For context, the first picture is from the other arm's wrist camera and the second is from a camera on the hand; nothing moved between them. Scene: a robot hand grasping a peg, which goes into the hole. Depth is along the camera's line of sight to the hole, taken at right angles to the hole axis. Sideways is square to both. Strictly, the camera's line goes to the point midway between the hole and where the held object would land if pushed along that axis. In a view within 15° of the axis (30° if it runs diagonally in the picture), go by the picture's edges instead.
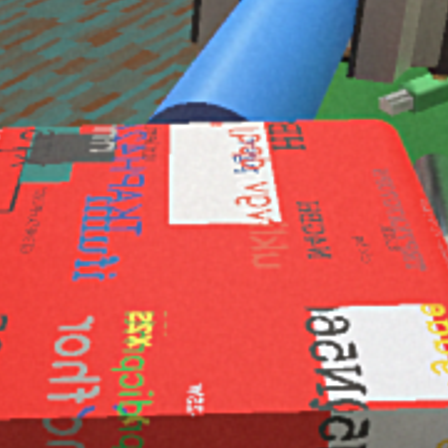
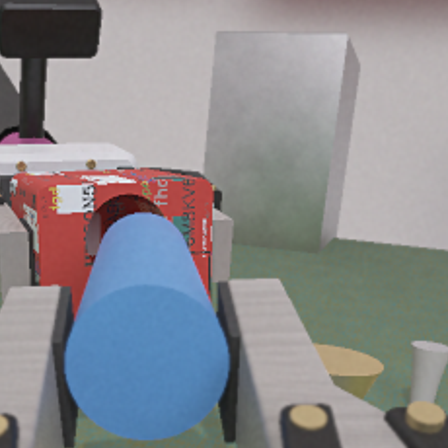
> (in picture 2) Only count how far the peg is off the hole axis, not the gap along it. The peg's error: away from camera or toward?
Toward the camera.
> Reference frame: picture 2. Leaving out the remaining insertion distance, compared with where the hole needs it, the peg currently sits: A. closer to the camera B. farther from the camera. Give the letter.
A
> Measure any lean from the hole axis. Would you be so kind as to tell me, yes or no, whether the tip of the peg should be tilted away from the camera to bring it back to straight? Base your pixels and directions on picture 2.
No
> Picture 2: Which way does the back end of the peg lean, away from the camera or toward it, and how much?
Toward the camera, 16.6 degrees.
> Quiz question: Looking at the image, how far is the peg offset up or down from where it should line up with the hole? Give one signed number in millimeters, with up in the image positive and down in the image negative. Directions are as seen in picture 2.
-3 mm
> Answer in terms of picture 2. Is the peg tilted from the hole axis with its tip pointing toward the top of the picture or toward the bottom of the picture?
Up
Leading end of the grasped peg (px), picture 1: (206, 172)
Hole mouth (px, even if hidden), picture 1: (195, 230)
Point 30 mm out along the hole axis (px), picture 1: (192, 139)
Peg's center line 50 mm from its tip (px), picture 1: (272, 61)
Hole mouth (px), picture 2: (127, 237)
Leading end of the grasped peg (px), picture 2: (143, 257)
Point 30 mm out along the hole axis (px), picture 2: (159, 253)
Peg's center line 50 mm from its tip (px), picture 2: (144, 297)
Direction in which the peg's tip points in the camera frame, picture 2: [0.00, -0.26, 0.97]
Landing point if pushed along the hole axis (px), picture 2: (121, 245)
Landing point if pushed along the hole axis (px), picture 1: (210, 244)
